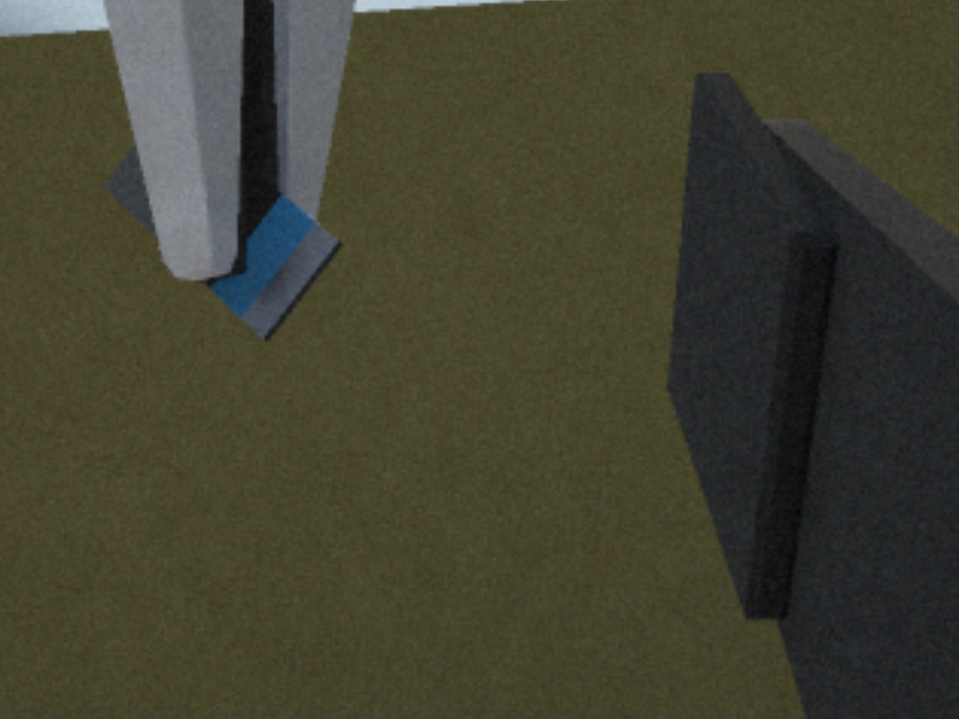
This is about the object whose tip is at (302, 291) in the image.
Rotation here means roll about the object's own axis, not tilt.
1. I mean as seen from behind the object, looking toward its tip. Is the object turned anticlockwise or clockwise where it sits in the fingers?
Anticlockwise

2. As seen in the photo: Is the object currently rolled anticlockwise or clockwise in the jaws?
Clockwise

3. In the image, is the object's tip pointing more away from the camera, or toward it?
Toward

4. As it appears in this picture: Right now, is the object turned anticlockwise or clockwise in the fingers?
Clockwise
